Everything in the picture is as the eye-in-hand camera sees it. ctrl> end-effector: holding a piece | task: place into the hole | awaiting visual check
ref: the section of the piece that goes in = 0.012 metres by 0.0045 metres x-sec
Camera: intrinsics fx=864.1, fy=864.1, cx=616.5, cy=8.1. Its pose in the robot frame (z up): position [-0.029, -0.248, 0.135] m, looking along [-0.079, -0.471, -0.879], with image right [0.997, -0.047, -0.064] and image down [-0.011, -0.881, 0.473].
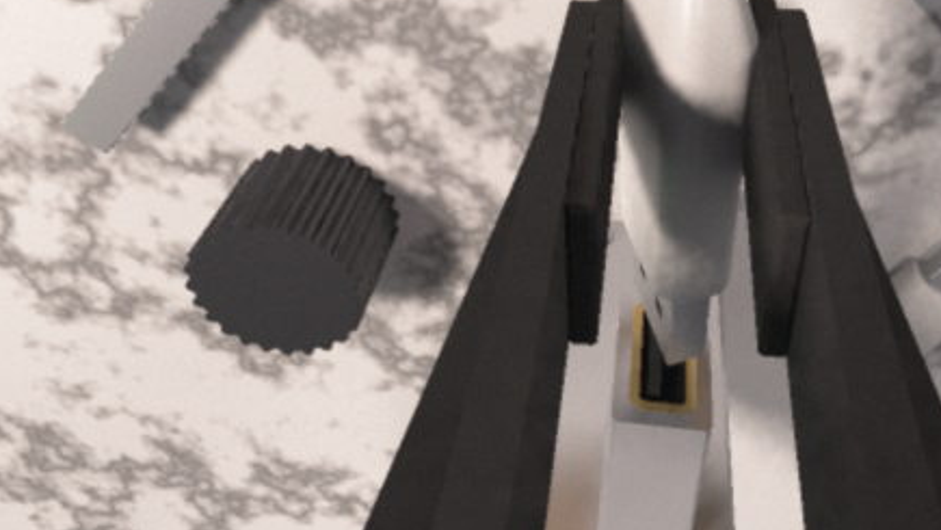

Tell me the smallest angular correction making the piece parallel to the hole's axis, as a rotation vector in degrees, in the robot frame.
[-4, 1, -4]
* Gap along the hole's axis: 4.2 mm

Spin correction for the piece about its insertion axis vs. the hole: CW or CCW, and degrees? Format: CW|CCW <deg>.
CW 21
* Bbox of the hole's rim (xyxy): [638, 308, 687, 406]

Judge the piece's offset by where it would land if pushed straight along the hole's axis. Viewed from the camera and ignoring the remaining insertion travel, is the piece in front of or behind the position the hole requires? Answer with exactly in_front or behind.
behind

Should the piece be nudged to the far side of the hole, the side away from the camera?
No

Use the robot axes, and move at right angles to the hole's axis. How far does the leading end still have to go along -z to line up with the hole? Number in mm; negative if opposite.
-1.8
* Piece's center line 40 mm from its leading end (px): (685, 24)
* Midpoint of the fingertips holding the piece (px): (683, 39)
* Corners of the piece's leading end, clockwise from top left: (632, 280), (668, 272), (706, 356), (667, 366)

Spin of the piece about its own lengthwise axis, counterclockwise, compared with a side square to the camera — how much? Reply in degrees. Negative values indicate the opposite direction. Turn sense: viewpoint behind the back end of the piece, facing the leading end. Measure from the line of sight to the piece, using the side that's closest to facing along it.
23
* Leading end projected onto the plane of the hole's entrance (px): (664, 342)

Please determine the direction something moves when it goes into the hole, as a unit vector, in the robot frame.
[-0.13, -0.99, 0.00]
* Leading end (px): (667, 316)

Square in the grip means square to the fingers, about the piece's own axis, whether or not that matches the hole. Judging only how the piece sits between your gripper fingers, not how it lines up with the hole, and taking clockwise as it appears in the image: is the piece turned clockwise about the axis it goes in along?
No

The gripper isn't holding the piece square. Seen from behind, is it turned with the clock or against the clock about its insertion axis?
It's turned against the clock.

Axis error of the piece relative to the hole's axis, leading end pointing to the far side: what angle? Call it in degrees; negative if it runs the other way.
5

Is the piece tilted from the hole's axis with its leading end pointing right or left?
Right

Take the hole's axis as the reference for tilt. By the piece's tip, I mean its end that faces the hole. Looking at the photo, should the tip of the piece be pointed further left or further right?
It should be pointed further left.
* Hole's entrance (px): (663, 354)
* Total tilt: 6 deg
